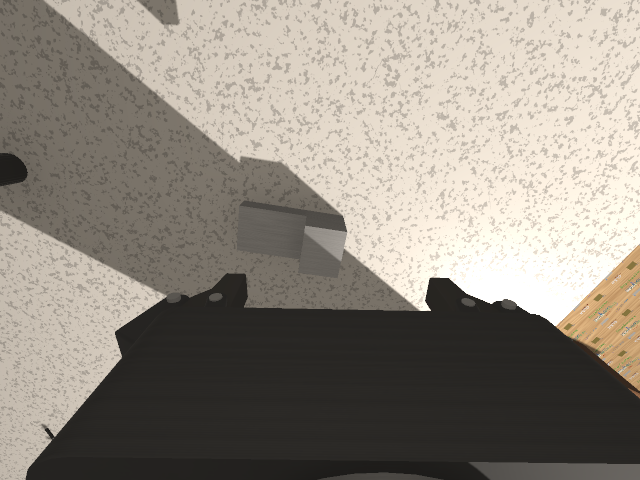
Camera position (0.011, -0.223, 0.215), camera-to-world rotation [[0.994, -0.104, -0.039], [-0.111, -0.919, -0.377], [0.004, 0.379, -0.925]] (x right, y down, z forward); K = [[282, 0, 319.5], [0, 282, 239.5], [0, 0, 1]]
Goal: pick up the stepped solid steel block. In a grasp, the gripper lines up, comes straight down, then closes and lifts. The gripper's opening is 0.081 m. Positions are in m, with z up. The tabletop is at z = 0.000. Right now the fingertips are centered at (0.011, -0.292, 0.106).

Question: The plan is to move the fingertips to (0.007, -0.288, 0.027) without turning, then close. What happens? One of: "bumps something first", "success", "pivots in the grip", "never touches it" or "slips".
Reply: success
